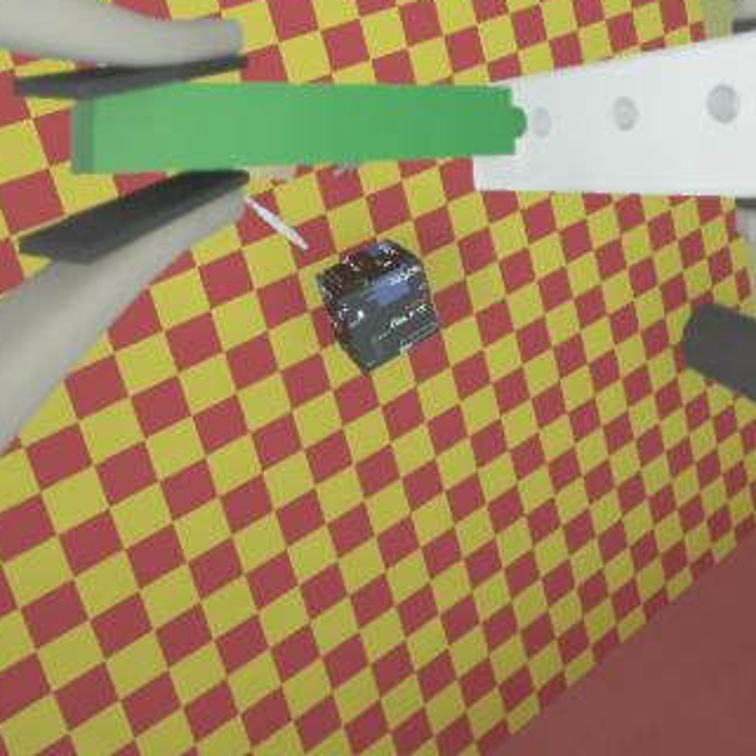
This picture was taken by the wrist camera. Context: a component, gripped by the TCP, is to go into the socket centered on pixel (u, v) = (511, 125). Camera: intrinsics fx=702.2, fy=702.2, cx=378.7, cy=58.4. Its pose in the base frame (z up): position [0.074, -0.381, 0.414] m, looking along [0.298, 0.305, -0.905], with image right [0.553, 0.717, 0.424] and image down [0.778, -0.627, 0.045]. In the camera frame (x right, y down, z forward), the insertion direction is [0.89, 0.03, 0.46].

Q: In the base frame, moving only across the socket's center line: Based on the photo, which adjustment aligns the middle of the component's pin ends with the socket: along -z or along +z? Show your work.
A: Move down in the image ≈ 0.0 mm, along [0.76, -0.64, 0.14]
Move farther from the camera ≈ 16.9 mm, along [0.08, -0.12, -0.99]
z: 0.0 × 0.14 + 16.9 × -0.99 = -16.7 mm
Answer: -z

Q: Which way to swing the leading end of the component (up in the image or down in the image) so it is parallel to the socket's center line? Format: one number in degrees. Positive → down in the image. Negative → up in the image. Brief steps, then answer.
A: Leading end at [486, 126]
50 mm back along its center line: [241, 131]
If it were straight, that would be at [241, 131]
The difference has a component of 0.1 px up in the image
At about 6.02 px/mm, that's 0.1 / 6.02 = 0.0 mm
Its tail end leans asin(0.0 / 50) = 0° that way
Answer: 0

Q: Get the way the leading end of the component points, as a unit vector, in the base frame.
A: [0.65, 0.76, -0.04]

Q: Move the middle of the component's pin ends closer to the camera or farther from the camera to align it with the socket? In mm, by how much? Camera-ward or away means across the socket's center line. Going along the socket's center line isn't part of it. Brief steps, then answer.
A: Leading end at [486, 126], socket at [511, 125]
Gap along the axis ≈ 19.6 mm
Pushed straight in, it lands at [561, 124]
Its miss has a component of 49.7 px closer to the camera
Scale that way ≈ 2.95 px/mm
Offset = 49.7 / 2.95 = 16.8 mm
Answer: 16.8 mm farther

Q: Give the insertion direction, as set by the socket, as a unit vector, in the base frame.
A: [0.65, 0.76, -0.04]

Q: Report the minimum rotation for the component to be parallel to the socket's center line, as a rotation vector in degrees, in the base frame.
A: [0, 0, 0]

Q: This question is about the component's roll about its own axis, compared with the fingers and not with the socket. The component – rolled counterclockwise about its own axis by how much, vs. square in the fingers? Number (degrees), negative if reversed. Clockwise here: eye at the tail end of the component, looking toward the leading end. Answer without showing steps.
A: 14

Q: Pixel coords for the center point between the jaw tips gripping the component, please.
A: [222, 117]

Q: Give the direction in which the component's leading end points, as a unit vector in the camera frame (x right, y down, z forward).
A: [0.89, 0.03, 0.46]

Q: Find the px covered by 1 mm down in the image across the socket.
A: 4.3

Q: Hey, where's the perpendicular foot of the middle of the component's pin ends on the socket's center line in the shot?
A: [440, 126]
